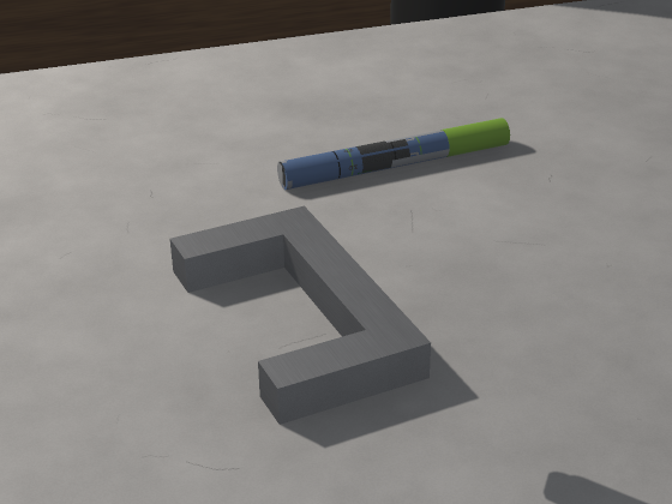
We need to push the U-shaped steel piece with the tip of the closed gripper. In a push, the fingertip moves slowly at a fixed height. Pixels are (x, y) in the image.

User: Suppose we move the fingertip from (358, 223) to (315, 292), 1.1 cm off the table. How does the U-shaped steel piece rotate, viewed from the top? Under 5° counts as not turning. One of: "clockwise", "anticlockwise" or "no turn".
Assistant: anticlockwise
